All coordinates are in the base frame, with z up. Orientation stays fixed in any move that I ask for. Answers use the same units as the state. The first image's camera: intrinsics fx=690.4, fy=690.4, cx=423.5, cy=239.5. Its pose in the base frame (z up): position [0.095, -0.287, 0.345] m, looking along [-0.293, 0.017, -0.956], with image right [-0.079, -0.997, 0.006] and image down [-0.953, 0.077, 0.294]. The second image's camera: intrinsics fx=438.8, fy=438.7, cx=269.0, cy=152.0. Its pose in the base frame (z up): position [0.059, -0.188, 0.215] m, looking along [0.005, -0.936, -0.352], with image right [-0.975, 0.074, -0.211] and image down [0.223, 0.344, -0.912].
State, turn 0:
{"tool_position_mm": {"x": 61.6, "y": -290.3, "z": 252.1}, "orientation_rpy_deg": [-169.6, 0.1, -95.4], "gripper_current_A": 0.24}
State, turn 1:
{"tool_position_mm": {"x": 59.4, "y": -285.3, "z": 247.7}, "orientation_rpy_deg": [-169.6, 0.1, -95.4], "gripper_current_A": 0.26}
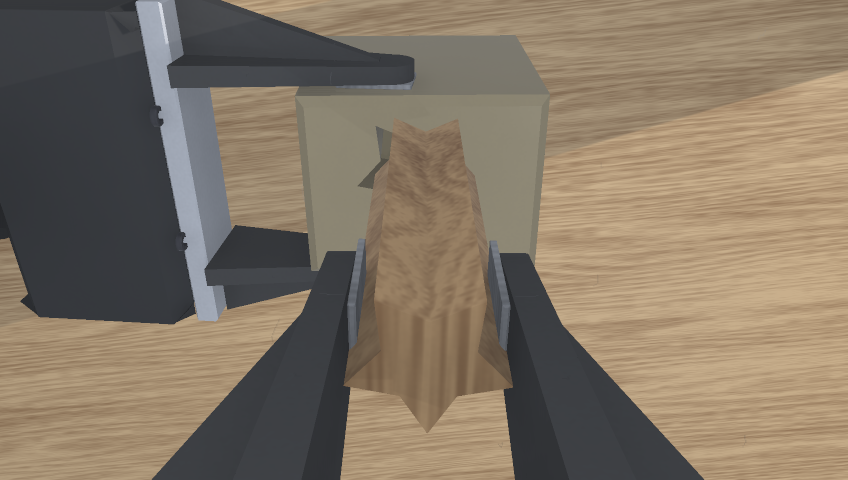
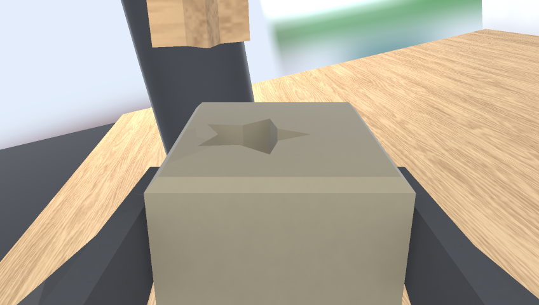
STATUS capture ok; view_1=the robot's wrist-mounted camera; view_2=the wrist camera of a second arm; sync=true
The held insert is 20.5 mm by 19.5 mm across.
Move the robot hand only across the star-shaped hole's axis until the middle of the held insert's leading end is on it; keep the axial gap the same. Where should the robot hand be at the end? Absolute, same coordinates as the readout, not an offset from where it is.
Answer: {"x": 49.1, "y": -281.5, "z": 245.5}
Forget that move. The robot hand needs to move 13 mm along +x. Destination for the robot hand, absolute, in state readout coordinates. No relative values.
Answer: {"x": 72.4, "y": -285.3, "z": 247.7}
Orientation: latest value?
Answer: [-169.6, 0.1, -95.4]
